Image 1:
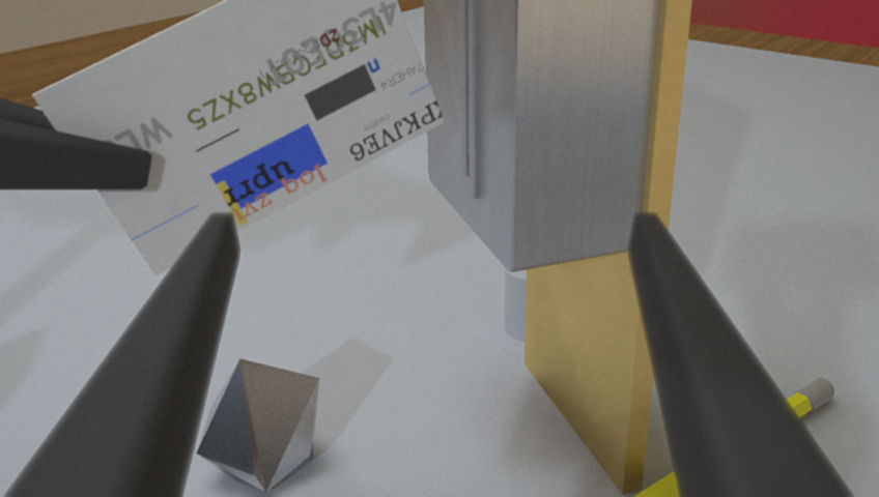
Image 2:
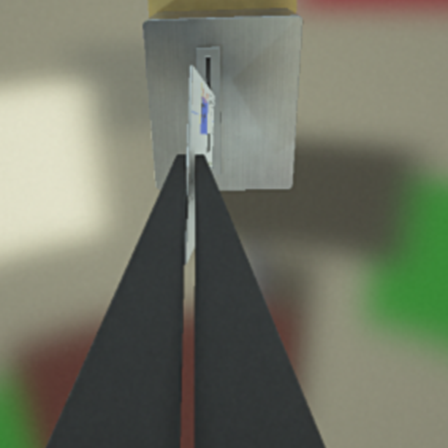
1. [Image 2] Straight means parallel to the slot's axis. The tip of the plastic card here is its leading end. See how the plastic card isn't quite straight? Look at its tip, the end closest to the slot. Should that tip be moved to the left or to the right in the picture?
Left

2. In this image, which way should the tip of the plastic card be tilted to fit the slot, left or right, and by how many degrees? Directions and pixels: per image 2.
Left, 4.4 degrees

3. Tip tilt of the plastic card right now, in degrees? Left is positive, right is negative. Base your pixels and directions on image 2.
-4.4°

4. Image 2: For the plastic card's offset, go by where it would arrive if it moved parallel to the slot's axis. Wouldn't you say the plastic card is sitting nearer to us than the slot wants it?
No

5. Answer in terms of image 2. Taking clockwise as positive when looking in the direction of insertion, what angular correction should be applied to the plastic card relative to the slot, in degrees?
-2.3°

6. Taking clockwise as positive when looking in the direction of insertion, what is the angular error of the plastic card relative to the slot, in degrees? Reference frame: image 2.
2.3°

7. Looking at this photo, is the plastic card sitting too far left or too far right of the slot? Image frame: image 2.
It's sitting too far right.

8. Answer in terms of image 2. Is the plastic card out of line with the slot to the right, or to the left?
right

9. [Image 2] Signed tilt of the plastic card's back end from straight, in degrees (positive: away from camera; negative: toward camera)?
-20.3°
